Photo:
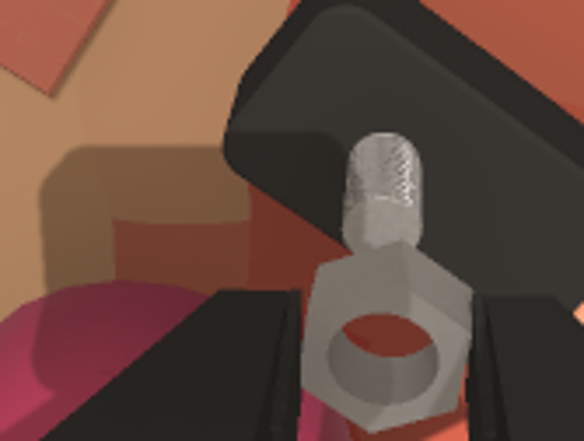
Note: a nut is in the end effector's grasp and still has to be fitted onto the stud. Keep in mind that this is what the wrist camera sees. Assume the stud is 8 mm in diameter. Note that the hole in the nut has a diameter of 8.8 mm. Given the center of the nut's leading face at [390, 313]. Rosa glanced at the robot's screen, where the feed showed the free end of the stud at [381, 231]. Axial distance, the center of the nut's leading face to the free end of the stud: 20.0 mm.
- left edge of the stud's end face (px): [342, 230]
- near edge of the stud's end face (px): [382, 197]
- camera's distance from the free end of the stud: 12.5 cm
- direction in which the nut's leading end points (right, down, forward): [0.12, -0.39, 0.91]
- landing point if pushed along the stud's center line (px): [392, 199]

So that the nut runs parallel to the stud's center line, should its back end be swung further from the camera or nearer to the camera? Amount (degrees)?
1 degree further

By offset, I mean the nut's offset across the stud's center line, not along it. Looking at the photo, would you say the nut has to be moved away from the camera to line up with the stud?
Yes
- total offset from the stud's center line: 3.8 mm
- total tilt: 4 degrees
